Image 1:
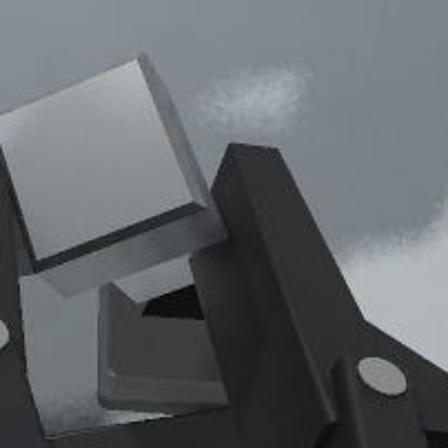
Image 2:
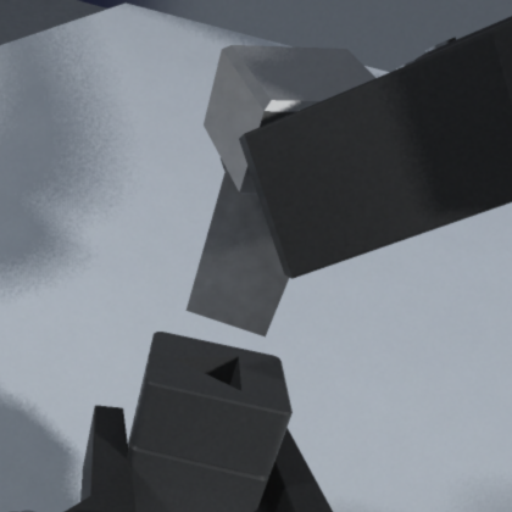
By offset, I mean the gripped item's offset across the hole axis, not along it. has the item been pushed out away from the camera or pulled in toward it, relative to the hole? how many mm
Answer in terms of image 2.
pulled in toward the camera, 3.8 mm

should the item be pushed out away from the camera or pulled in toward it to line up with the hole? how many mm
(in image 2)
pushed out away from the camera, 3.8 mm

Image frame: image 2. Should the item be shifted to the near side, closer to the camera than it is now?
No

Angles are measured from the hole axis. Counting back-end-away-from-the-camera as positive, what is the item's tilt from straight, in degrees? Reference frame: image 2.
-18.0 degrees

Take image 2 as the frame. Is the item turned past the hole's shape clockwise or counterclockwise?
counterclockwise

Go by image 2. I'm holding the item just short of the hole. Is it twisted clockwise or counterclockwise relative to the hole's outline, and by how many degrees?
Counterclockwise, 19.6 degrees.

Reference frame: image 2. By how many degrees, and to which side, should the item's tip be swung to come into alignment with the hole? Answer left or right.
2.3 degrees, right

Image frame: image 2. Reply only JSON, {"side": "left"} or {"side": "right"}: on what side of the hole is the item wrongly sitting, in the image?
{"side": "left"}

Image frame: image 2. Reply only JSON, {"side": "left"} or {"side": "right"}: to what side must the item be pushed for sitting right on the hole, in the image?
{"side": "right"}

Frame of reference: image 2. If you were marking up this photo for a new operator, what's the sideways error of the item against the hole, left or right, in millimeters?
Left, 0.7 mm
